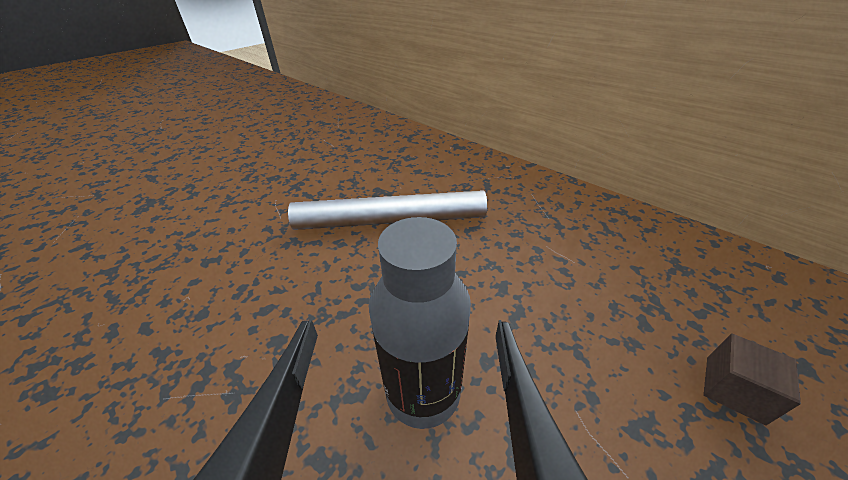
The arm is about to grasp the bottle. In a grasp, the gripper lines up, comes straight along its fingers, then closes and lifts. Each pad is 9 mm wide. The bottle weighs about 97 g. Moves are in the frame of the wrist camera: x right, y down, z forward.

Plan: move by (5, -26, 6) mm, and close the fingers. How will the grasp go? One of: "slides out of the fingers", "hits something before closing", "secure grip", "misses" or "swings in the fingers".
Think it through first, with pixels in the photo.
Open fingertips: (333, 250) and (506, 250)
Their height above the table: 111 mm
Way in: clear.
The fingers overlap it by 11 mm from their tips.
Width at the pads: 26 mm
Once gripped, the pads press on it about 15° from head-on.
Weight: about 97 g
Center of mass: (421, 340)
The pads can hold that.
Answer: secure grip

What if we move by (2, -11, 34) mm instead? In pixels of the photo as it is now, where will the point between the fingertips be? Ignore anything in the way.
(414, 281)

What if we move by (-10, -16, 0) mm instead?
(375, 279)

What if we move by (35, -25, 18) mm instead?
(497, 252)

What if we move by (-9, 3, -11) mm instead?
(373, 347)

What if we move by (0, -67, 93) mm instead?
(413, 177)

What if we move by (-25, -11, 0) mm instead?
(331, 296)

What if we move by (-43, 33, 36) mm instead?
(311, 382)

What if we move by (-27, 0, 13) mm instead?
(335, 319)
